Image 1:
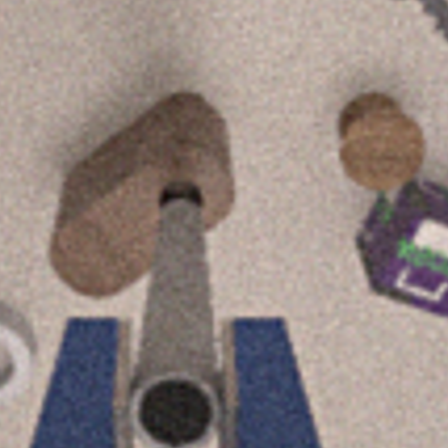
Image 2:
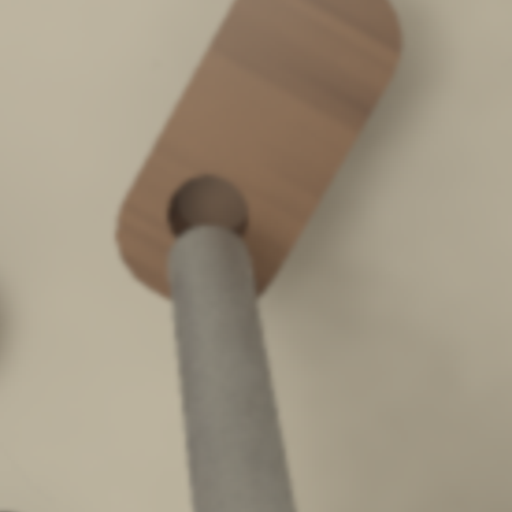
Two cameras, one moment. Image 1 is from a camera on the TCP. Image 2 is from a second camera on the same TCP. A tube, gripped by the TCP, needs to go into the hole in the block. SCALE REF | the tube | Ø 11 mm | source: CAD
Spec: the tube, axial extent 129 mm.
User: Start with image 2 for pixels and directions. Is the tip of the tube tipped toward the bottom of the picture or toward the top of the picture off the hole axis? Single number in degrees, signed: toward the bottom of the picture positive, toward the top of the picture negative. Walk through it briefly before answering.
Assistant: Tip at [208, 262]
50 mm back along its center line: [241, 490]
If it were straight, that would be at [179, 368]
The difference has a component of 130.2 px toward the bottom of the picture
At about 8.85 px/mm, that's 130.2 / 8.85 = 14.7 mm
Its tail end leans asin(14.7 / 50) = 17° that way, so its tip points toward the top of the picture
Final answer: -17
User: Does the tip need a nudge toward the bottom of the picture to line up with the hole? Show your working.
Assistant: Tip at [208, 262], hole at [208, 215]
Gap along the axis ≈ 17.3 mm
Pushed straight in, it lands at [215, 235]
Its miss has a component of 19.9 px toward the bottom of the picture
Scale that way ≈ 6.76 px/mm
Offset = 19.9 / 6.76 = 2.9 mm
Final answer: no
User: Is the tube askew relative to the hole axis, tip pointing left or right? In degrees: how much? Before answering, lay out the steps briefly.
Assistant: Tip at [208, 262]
50 mm back along its center line: [241, 490]
If it were straight, that would be at [179, 368]
The difference has a component of 57.9 px right
At about 9.33 px/mm, that's 57.9 / 9.33 = 6.2 mm
Its tail end leans asin(6.2 / 50) = 7° that way, so its tip points left
Final answer: 7 degrees left
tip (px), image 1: [181, 221]
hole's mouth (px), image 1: [180, 200]
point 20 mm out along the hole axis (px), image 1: [181, 238]
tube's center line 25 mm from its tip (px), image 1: [180, 242]
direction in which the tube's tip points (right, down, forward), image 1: [0.01, 0.07, 1.00]
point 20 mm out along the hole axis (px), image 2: [198, 244]
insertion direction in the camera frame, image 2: [0.00, -0.25, 0.97]
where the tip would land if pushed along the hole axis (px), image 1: [181, 189]
